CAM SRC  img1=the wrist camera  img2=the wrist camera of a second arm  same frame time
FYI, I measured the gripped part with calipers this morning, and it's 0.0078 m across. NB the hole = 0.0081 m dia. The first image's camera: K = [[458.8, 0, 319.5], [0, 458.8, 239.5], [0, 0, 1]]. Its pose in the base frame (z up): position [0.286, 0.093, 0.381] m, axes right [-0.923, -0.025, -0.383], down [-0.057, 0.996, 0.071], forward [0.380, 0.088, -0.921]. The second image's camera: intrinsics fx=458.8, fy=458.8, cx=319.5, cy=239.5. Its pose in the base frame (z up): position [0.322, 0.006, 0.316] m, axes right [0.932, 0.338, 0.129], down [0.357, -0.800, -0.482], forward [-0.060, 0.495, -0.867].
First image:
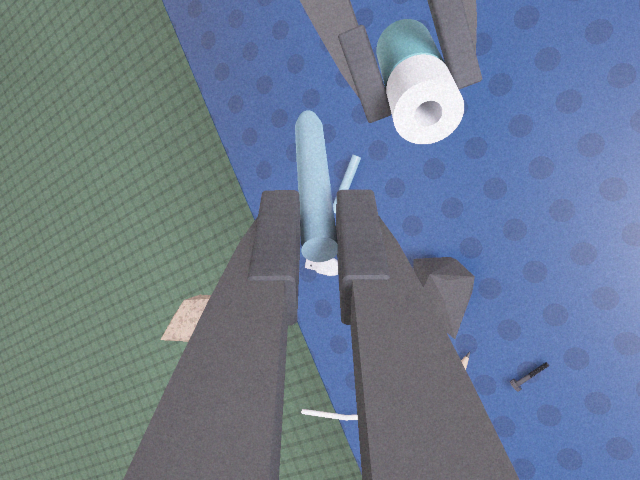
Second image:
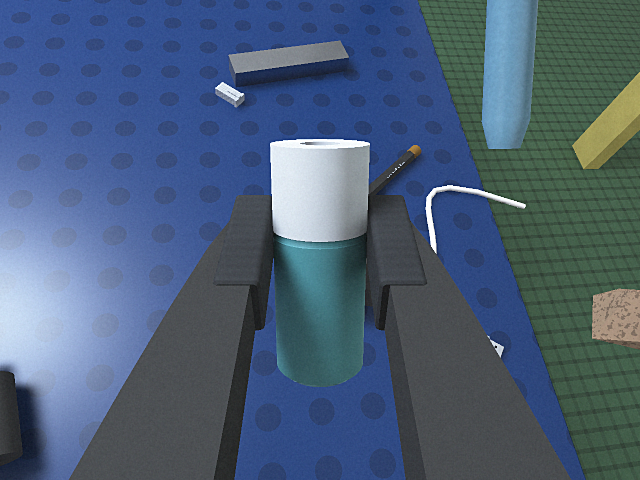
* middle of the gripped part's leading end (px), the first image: (307, 118)
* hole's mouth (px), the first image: (428, 113)
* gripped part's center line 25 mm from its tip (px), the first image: (312, 171)
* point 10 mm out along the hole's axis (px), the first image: (435, 131)
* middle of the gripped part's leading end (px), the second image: (504, 148)
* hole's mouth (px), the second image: (320, 143)
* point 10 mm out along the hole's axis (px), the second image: (320, 91)
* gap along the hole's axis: 0.3 mm
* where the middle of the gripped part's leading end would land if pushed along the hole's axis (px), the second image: (503, 150)
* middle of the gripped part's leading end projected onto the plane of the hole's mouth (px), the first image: (307, 118)
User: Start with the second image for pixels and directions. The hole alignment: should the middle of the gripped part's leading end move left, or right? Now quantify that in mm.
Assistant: 34.1 mm left
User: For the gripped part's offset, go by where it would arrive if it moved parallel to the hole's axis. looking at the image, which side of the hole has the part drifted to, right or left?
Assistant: right
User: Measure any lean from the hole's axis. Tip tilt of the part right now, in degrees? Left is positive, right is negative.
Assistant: -3°
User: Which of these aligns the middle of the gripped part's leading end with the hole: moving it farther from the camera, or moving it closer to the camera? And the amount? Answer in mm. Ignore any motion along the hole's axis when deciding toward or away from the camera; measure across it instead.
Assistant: 6.5 mm farther
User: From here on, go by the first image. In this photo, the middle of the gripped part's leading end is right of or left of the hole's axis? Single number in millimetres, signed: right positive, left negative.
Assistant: -34.1
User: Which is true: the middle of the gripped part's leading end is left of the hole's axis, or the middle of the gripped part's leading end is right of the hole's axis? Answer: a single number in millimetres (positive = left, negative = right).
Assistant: 34.1
